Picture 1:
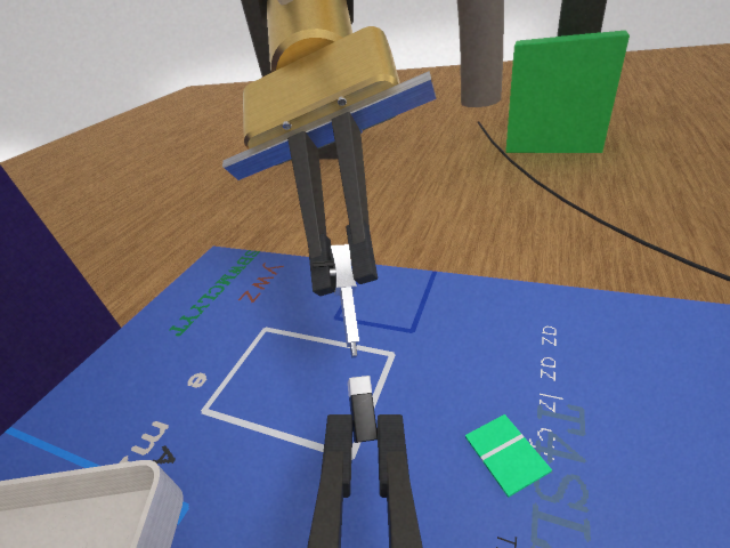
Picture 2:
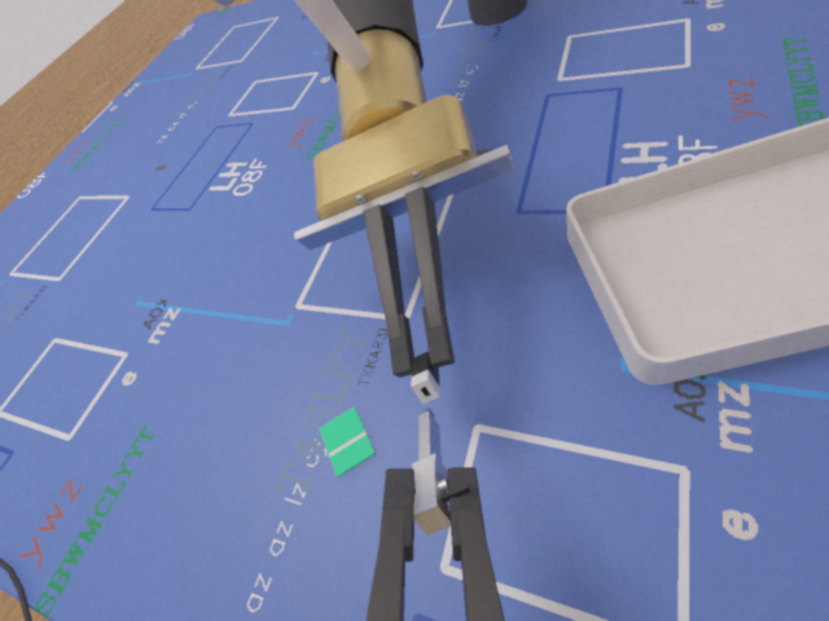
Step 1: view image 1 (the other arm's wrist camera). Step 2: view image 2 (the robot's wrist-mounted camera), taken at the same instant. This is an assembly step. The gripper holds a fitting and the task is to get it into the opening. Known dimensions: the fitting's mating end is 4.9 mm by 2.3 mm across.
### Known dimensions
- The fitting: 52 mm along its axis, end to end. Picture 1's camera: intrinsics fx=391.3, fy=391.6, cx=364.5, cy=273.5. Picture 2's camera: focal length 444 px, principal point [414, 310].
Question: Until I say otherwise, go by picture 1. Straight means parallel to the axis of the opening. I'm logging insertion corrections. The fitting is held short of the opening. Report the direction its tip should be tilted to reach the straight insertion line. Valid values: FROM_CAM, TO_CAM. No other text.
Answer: FROM_CAM

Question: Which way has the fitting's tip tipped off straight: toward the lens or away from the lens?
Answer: Toward the lens, by 2°.

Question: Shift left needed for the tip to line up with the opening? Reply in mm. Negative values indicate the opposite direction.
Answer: -0.4

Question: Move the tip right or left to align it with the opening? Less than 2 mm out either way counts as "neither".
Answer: neither

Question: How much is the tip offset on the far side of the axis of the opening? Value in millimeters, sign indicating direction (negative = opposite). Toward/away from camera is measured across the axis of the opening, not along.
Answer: +3.4

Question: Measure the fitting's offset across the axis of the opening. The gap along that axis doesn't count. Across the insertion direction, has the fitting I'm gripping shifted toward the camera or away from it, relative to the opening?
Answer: It has shifted away from the camera.

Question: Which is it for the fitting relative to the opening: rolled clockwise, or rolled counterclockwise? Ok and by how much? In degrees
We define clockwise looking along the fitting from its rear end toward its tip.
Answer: Hard to tell from this view: probably between 24 degrees clockwise and 7 degrees counterclockwise. I'd look again from closer, or from another side.

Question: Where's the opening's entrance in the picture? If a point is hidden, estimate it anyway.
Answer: [358, 378]

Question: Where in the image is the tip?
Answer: [354, 356]

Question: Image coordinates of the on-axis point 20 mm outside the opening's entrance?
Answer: [352, 331]

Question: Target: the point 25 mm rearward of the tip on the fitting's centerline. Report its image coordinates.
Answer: [347, 302]

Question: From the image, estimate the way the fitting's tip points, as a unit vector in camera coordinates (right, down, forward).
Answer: [0.15, 0.90, -0.42]

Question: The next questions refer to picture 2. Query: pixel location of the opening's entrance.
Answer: [425, 391]

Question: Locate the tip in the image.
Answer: [429, 411]

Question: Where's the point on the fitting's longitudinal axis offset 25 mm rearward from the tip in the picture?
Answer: [430, 456]

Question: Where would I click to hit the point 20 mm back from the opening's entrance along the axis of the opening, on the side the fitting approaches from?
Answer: [424, 421]

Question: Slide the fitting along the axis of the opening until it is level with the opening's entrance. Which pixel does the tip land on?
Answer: [429, 397]

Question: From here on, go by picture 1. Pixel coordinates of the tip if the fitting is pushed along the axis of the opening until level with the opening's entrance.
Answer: [357, 379]

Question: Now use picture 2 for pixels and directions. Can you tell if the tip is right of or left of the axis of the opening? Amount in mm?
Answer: 1.8 mm right
